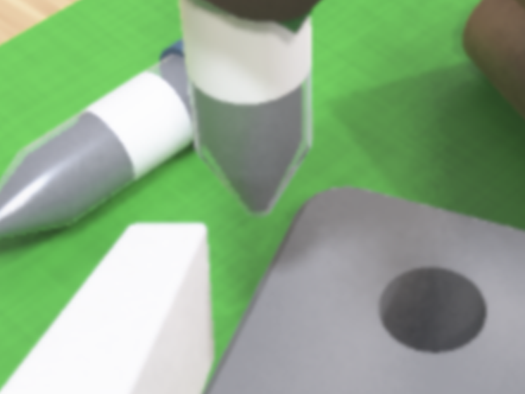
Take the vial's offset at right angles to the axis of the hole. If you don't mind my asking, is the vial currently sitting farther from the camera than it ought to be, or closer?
farther

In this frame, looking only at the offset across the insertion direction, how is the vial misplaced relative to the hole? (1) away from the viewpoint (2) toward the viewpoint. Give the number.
1

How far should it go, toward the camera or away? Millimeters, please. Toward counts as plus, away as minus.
+3.9 mm

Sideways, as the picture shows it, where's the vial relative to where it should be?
Too far left

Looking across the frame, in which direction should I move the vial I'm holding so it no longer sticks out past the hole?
To the right.

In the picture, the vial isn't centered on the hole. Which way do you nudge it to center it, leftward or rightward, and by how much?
Rightward, 31.4 mm
